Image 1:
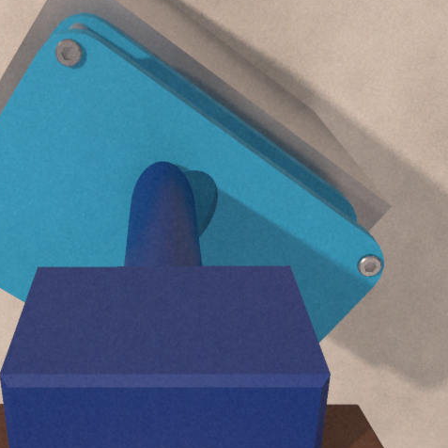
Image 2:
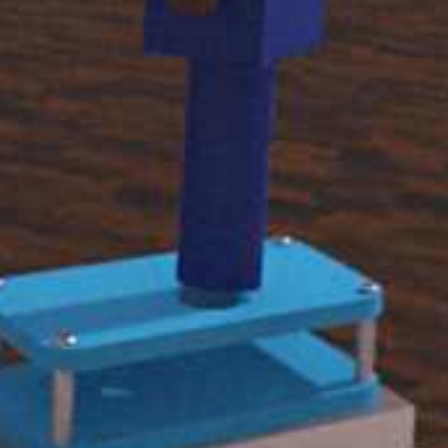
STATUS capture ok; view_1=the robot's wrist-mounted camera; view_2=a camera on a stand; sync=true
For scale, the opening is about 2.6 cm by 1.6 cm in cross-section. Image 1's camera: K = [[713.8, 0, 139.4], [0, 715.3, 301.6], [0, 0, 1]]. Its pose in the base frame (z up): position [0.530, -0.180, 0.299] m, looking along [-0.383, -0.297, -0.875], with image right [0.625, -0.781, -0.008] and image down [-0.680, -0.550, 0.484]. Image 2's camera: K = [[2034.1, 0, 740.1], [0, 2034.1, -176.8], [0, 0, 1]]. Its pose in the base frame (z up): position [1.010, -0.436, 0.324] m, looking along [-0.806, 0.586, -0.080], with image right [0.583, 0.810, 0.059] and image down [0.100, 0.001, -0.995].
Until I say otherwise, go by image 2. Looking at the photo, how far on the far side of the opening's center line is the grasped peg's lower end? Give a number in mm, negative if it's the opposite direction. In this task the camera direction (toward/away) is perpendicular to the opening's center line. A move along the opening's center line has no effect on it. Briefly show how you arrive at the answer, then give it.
Image 2: tip at (218, 282), opening at (205, 296)
Image 1: tip at (162, 214), opening at (175, 217)
Let g be the gap along the axis, d the offset away from image 2's camera, and s the offset to the right in image 2
s ≈ 3.4 mm
In image 2 it looks 3.7 mm out along the axis: 0.95 g + 0.31 d = 3.7
In image 1 it looks -2.8 mm across the axis (right is positive): -0.92 d - 0.39 s = -2.8
Solving: g = 3.4 mm, d = 1.6 mm
Answer: 1.6
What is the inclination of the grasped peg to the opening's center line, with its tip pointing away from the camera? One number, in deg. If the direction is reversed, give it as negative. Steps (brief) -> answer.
If it were straight, the grasped peg would be seen about 72° from end-on
It's seen about 73° from end-on
Its back end leans 73 - 72 = 1° away from the camera, so its tip points towards the camera
Answer: -1
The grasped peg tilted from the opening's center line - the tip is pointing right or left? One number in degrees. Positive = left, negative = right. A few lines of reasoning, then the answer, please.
Tip at (218, 282)
50 mm back along its center line: (229, 104)
If it were straight, that would be at (225, 105)
The difference has a component of 4.3 px right
At about 3.74 px/mm, that's 4.3 / 3.74 = 1.1 mm
Its back end leans asin(1.1 / 50) = 1° that way, so its tip points left
Answer: 1
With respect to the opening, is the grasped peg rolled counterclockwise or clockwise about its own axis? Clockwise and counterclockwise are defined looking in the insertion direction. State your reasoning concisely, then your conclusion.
Across its tip, its midline runs from (178, 275) to (259, 289)
Matched to the opening, that would run from (199, 270) to (238, 295)
So it's rolled about 36° counterclockwise
Answer: Counterclockwise
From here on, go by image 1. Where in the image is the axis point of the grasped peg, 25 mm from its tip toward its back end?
(162, 258)
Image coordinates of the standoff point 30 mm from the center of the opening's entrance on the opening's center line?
(180, 273)
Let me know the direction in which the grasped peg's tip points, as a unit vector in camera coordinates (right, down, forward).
[0.03, -0.47, 0.88]
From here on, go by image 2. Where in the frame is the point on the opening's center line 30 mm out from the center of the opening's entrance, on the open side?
(209, 190)
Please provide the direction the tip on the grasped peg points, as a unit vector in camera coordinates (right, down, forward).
[-0.08, 0.99, 0.07]
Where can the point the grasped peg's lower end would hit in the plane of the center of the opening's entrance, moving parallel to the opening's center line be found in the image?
(217, 294)
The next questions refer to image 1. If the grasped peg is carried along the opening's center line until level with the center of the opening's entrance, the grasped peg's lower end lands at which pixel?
(162, 208)
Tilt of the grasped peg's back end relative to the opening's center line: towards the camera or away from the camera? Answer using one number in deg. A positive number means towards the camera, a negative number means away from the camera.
1
